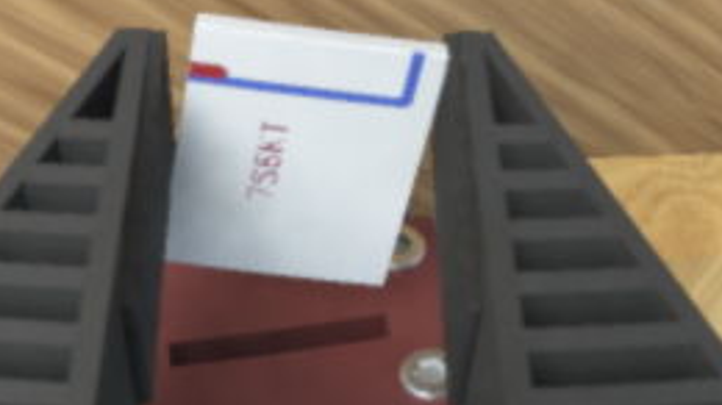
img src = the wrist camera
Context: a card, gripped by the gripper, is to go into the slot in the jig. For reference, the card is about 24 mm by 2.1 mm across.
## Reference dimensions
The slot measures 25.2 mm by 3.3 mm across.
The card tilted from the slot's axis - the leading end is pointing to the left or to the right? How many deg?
9 deg left

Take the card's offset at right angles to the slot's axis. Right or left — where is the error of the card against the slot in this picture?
Left

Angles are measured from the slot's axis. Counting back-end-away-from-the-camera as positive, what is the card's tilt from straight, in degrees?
10 degrees

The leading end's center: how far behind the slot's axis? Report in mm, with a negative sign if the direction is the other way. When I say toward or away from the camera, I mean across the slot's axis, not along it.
+1.6

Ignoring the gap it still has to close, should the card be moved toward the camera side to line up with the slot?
Yes

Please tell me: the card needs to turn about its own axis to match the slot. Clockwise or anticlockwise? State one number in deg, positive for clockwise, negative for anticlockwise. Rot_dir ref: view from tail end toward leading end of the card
-10

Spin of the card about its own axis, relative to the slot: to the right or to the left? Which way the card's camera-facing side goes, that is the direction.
Left

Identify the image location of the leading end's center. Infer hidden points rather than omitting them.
[271, 267]

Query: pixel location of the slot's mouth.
[279, 341]

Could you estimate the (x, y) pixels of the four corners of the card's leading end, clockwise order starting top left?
[160, 247], [381, 272], [382, 286], [158, 260]

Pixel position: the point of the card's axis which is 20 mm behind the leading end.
[302, 130]

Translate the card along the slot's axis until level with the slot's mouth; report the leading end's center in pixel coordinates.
[272, 329]

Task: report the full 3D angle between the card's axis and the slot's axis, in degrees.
14
